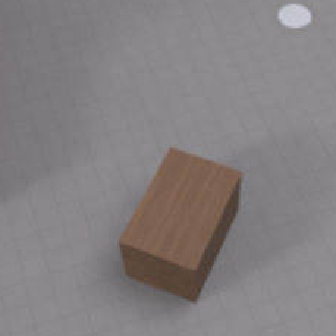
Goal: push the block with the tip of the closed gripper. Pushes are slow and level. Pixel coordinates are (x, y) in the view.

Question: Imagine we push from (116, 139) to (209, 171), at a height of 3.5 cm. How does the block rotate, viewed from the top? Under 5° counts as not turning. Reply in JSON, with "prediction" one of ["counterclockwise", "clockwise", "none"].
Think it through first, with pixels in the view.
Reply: In the view, it goes mostly right.
The center of mass is at (183, 224). Projected to the push's height, it's at (182, 211).
The push's line passes above the center of mass.
Pushing right, above the center of mass, turns it clockwise.
Answer: {"prediction": "clockwise"}
